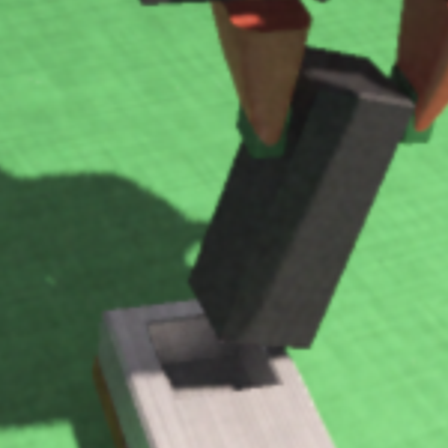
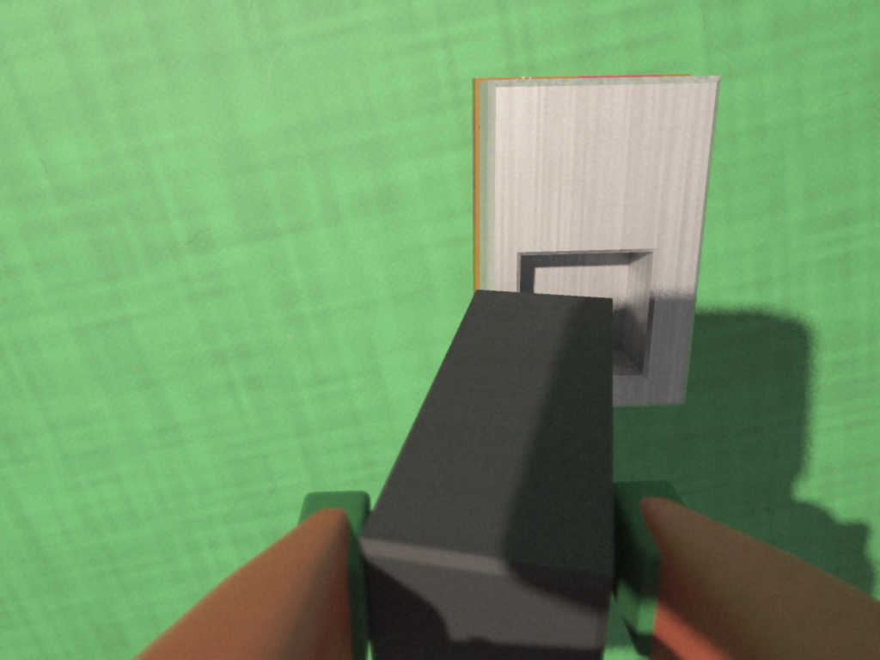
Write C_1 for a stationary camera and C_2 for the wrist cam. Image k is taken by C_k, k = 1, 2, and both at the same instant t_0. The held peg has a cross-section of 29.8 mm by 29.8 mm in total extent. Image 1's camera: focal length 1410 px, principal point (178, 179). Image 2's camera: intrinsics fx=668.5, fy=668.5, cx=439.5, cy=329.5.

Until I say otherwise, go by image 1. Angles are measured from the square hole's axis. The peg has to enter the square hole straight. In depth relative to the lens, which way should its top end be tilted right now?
Toward the lens
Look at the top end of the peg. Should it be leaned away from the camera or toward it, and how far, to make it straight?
Toward the camera, 12 degrees
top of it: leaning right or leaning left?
right
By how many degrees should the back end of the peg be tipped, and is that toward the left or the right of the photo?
11°, toward the left.
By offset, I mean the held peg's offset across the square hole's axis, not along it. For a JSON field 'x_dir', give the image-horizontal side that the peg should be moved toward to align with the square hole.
left
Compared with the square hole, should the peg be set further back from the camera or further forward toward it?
Further forward
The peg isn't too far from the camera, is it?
Yes, it is.
